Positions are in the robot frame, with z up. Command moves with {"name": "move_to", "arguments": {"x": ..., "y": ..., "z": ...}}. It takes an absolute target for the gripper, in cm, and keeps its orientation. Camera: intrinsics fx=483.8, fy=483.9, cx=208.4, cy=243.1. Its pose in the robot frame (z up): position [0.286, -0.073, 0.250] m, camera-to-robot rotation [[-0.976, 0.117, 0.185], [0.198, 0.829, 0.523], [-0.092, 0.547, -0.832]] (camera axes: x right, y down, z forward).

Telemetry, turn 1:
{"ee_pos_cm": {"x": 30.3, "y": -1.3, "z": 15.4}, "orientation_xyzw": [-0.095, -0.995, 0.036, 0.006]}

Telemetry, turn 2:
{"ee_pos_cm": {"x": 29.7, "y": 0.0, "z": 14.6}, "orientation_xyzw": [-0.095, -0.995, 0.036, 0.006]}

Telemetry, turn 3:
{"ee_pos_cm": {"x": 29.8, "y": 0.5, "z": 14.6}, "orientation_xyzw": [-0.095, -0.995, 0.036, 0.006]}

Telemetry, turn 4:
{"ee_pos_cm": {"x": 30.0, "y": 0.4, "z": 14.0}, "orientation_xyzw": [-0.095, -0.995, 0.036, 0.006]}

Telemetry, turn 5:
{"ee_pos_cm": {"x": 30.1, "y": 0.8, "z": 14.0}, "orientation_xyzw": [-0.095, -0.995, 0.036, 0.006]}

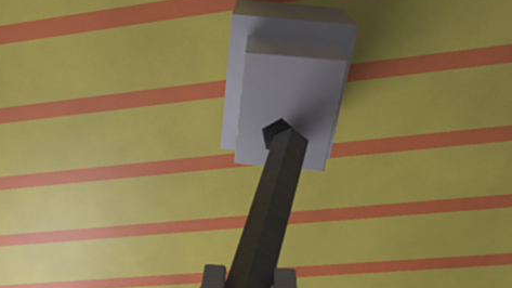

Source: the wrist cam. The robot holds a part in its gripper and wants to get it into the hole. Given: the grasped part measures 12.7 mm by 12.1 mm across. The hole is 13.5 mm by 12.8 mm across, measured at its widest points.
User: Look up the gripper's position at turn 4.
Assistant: {"x": 30.0, "y": 0.4, "z": 14.0}
